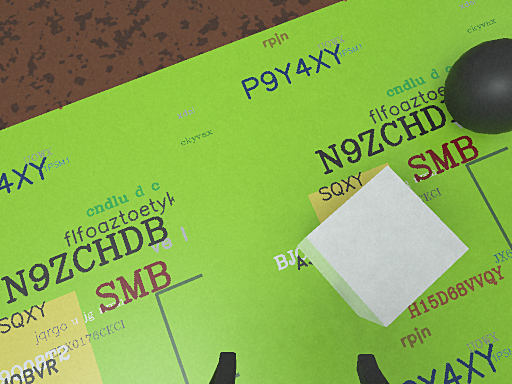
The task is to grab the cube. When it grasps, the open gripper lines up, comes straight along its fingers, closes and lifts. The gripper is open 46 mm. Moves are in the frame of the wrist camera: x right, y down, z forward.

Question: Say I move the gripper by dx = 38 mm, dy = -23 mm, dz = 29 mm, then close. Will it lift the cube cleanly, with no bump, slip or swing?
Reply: No
